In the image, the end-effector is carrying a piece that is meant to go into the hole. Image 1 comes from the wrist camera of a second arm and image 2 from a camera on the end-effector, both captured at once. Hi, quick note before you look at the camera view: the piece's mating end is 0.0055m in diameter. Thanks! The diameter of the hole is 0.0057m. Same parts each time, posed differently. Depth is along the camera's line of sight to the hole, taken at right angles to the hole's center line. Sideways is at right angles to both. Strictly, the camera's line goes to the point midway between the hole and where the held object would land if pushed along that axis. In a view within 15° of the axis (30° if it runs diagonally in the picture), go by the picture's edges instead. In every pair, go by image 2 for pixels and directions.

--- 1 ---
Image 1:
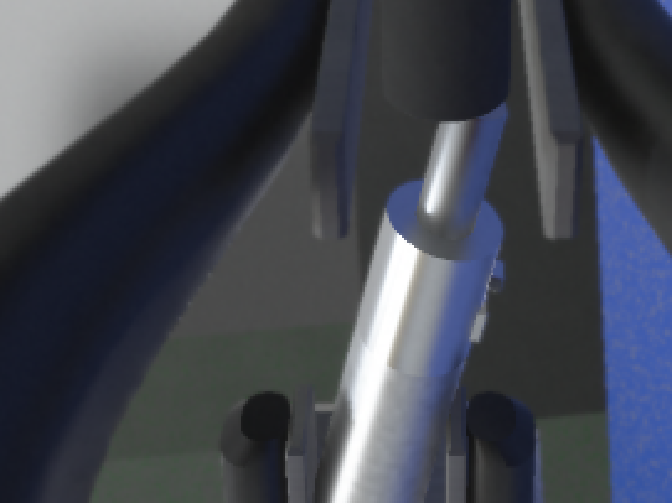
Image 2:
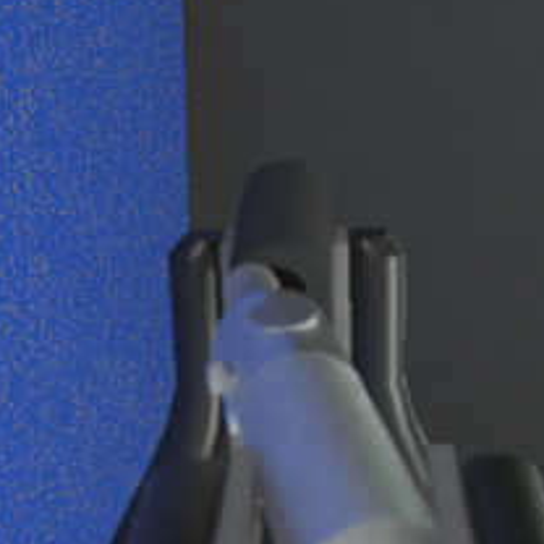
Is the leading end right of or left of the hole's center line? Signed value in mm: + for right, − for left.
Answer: -3.0
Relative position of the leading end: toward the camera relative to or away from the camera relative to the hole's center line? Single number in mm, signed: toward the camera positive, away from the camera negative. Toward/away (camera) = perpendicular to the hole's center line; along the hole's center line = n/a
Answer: +1.1
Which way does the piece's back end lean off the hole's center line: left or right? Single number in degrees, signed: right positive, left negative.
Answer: +13
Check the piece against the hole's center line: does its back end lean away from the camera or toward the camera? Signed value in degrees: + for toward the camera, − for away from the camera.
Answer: +3
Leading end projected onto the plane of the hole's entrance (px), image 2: (250, 279)

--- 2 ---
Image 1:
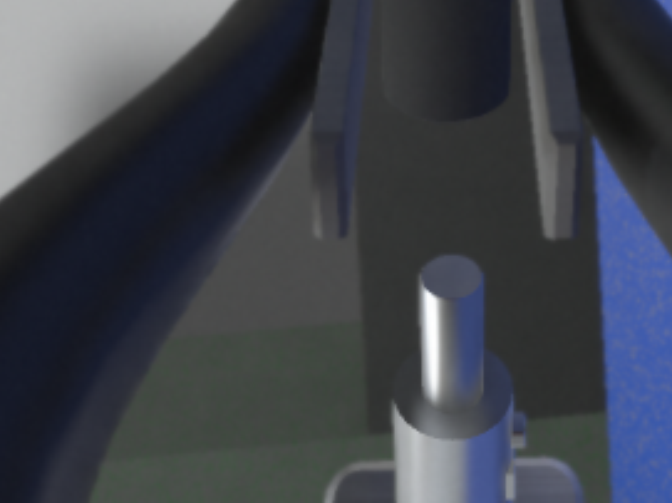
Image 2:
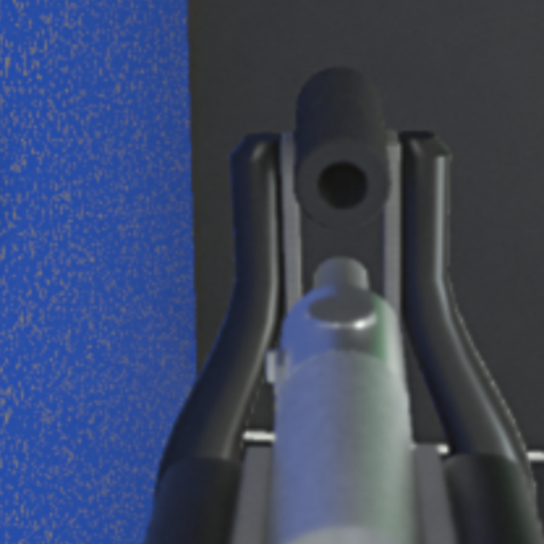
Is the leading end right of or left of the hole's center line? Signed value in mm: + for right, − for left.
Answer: -0.5
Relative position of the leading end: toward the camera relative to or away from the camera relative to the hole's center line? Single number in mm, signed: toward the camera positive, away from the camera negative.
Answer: -3.3
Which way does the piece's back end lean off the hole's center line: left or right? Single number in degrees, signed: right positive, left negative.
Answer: -1
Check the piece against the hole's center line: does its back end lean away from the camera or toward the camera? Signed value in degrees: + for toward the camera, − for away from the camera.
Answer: +3
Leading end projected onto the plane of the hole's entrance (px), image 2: (338, 213)

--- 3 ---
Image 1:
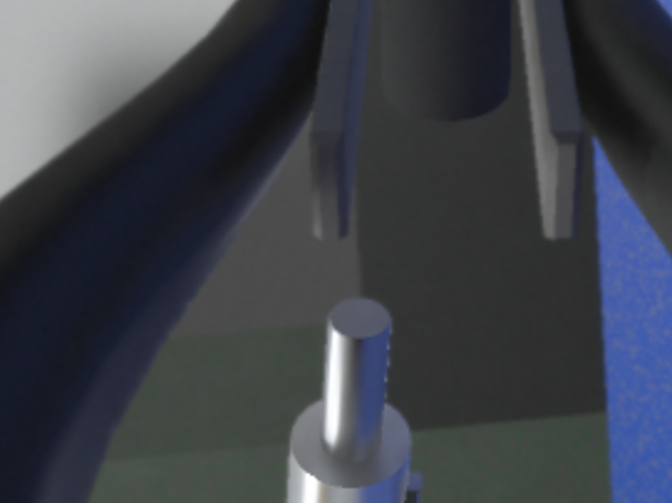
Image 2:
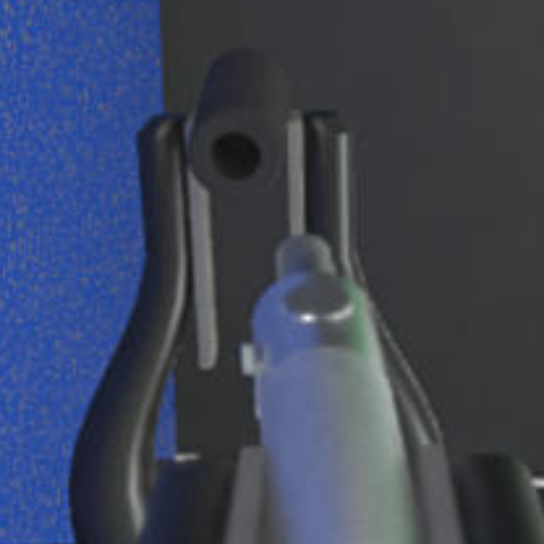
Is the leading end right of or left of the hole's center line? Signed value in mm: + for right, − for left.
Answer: +7.9
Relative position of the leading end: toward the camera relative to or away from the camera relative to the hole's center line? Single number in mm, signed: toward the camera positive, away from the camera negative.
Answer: -2.2
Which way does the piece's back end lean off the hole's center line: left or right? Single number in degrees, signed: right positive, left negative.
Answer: +5
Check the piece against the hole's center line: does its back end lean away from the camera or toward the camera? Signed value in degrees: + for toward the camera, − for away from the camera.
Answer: -3
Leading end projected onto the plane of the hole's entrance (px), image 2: (303, 181)

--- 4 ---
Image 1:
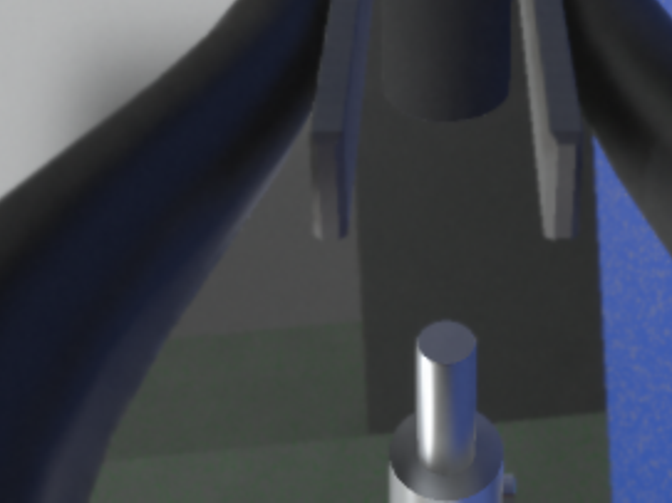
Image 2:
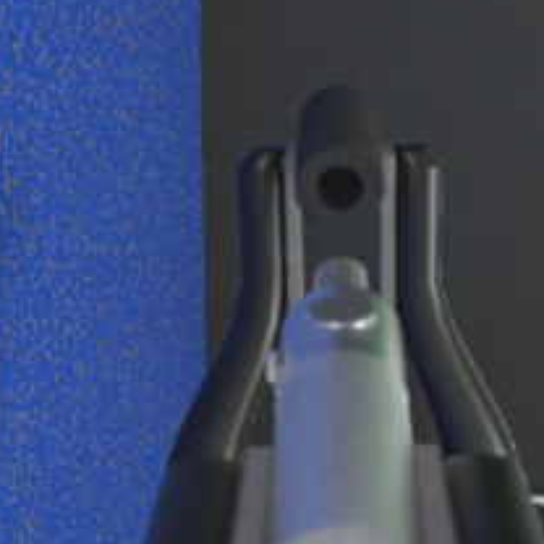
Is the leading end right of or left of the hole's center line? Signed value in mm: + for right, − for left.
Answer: 0.0
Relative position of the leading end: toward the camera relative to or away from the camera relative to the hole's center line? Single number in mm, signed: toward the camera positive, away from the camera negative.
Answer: 0.0
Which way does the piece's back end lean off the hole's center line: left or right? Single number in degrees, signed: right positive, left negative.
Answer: 0
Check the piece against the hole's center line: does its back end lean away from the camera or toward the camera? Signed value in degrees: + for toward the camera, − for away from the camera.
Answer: 0
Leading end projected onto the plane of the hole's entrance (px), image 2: (339, 188)

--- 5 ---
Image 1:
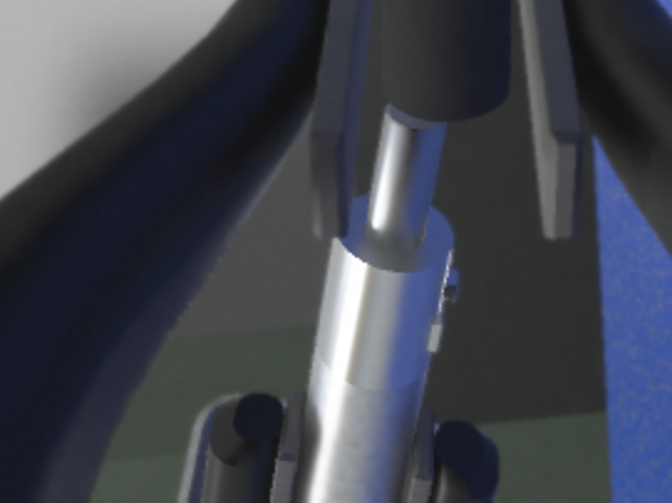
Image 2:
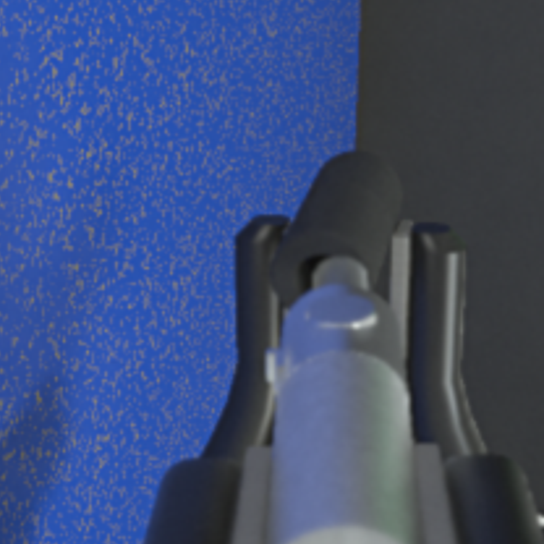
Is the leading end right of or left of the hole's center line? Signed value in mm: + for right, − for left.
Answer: +1.9
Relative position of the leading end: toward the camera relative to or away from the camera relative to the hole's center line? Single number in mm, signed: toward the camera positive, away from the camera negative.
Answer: +2.3
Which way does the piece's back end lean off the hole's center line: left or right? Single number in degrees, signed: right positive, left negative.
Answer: +9
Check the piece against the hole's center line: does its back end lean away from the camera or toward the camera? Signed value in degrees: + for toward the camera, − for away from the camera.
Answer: +3
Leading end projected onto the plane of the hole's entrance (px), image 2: (345, 268)

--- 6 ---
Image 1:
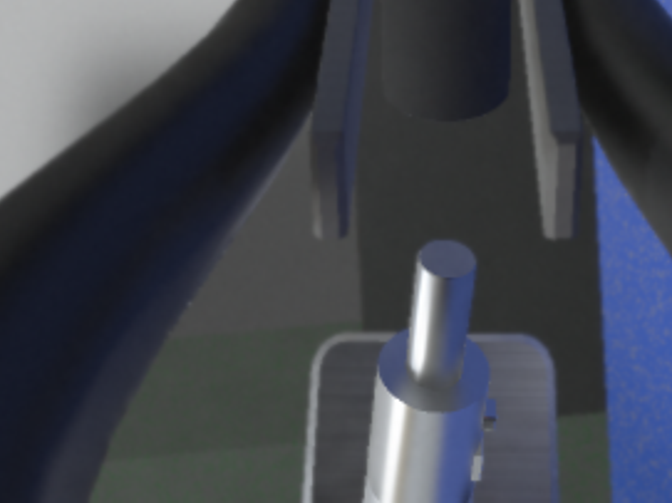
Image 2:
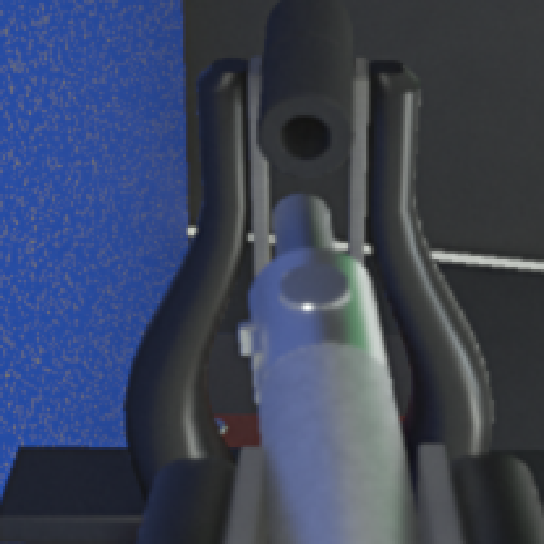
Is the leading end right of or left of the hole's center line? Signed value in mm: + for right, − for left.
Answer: -0.2
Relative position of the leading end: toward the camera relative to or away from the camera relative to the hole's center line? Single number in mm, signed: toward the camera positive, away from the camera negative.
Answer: +3.4
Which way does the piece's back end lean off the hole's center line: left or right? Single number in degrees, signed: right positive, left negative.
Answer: +6
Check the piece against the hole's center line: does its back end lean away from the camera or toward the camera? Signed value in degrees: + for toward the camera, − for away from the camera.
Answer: 0
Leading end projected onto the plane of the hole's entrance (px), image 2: (304, 110)
